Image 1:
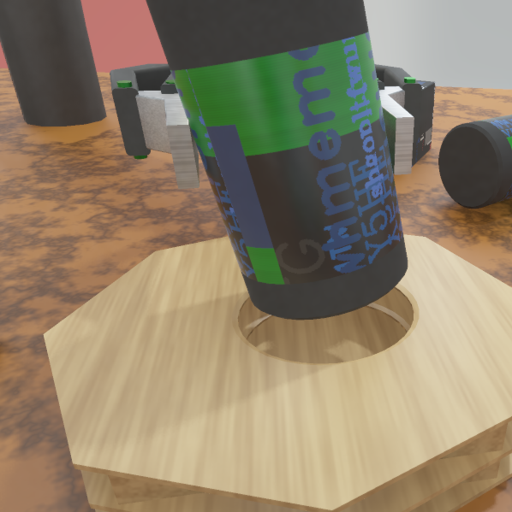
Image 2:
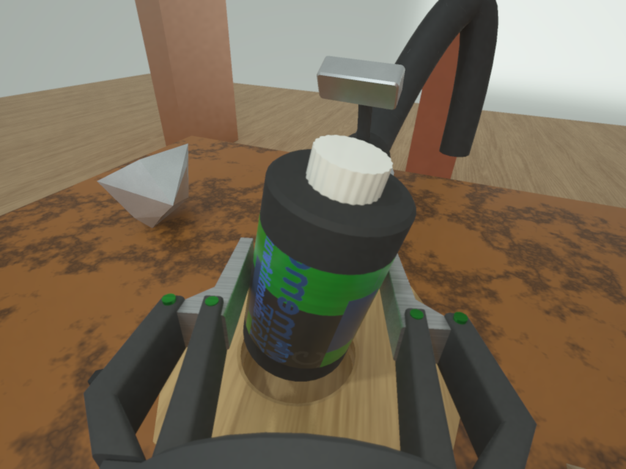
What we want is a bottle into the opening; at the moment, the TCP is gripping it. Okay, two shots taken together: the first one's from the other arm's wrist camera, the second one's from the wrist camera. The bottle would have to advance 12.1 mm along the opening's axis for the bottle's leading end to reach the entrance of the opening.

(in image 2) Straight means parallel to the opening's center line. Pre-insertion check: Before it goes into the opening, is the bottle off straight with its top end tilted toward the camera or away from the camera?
Its top end is tilted 5° toward the camera.
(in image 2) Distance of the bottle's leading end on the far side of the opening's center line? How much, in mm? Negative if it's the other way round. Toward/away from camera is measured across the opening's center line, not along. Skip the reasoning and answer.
0.2
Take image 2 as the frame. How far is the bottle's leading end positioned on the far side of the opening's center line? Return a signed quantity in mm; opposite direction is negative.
0.2
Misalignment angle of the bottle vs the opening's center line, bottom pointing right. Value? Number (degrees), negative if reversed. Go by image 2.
-10
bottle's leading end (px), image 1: (330, 279)
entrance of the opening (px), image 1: (327, 308)
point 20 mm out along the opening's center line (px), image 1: (325, 260)
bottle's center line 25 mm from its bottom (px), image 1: (314, 215)
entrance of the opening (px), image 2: (298, 346)
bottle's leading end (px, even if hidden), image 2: (296, 332)
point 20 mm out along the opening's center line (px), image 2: (299, 322)
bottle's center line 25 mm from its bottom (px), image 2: (305, 303)
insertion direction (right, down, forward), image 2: [-0.04, 0.83, 0.55]
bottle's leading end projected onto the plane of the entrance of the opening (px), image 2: (295, 346)
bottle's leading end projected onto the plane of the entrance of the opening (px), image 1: (331, 308)
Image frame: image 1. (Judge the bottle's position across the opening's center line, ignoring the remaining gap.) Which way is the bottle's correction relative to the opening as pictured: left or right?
Left
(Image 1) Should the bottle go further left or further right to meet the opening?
left
